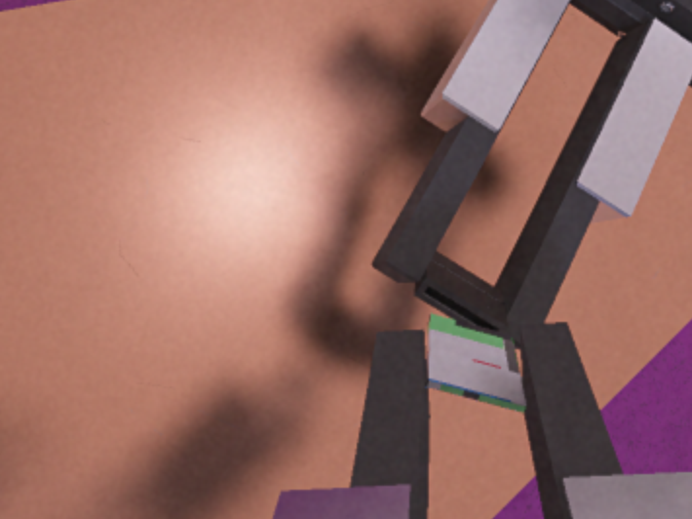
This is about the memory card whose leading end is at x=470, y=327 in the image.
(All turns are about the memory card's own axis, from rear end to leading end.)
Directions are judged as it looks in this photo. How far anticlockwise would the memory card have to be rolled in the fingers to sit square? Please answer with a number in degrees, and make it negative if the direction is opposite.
20

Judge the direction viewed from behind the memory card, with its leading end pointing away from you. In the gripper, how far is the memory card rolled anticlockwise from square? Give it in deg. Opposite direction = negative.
-20

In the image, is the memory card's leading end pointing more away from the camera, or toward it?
away
